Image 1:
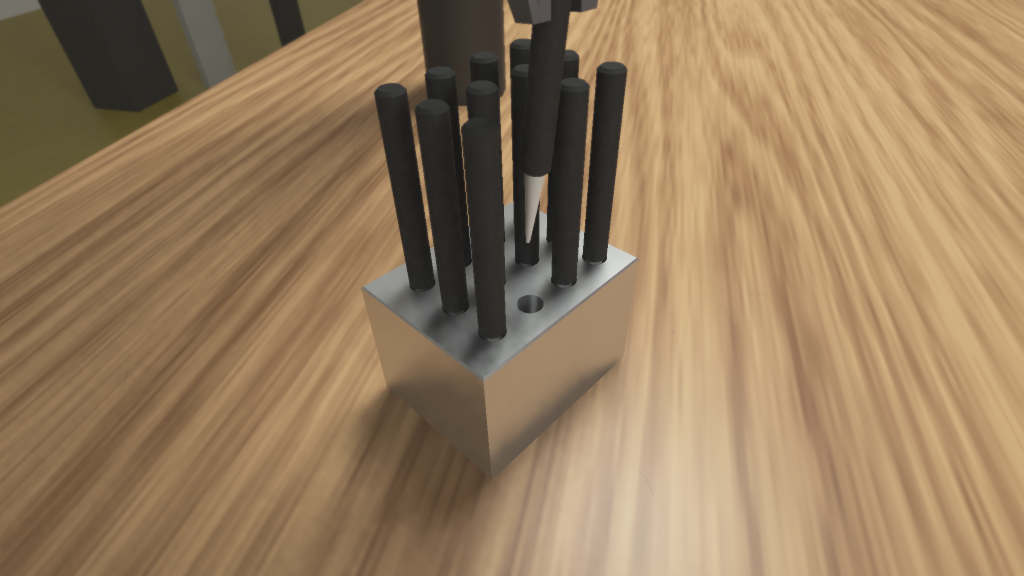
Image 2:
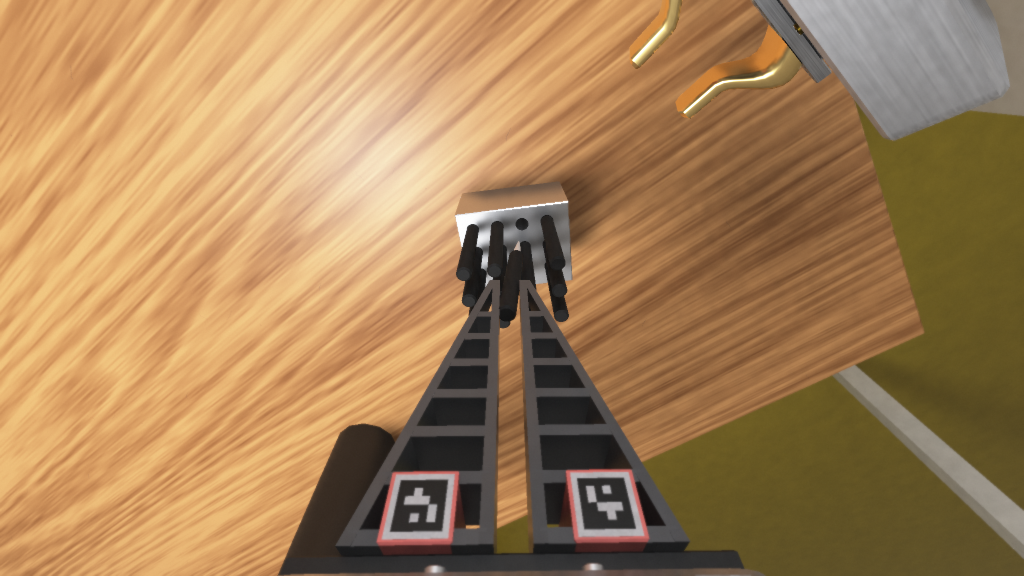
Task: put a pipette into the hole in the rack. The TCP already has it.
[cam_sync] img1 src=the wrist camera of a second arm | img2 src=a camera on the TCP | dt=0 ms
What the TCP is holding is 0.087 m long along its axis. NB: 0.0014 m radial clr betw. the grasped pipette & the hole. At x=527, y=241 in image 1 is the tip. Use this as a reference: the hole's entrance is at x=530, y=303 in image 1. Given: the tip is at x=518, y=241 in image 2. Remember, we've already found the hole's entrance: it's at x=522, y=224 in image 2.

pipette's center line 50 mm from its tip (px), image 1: x=546, y=66
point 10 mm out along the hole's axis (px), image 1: x=529, y=279
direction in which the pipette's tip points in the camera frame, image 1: [-0.07, 0.78, 0.62]
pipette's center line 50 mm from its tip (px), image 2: x=512, y=277
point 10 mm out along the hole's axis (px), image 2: x=522, y=229
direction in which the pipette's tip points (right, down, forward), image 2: [0.07, -0.46, 0.89]
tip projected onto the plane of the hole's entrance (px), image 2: x=517, y=230
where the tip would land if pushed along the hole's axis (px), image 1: x=528, y=293
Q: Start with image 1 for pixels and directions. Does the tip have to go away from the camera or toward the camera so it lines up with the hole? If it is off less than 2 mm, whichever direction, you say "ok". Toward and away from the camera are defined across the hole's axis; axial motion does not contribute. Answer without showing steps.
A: toward
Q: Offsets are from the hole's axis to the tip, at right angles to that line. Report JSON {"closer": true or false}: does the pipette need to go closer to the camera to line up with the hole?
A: {"closer": true}
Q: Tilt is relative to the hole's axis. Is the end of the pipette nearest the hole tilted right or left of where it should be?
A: left
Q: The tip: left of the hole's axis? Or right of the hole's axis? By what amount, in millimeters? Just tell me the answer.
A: left, 1 mm
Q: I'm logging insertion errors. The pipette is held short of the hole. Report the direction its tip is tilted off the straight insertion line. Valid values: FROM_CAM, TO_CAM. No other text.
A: TO_CAM
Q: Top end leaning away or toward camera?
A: away
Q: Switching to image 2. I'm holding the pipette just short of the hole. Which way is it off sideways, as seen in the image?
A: Left.
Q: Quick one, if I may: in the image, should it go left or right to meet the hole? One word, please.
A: right
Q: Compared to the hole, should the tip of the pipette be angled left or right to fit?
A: Left.
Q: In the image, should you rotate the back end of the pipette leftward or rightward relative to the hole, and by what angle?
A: Rightward, 5°
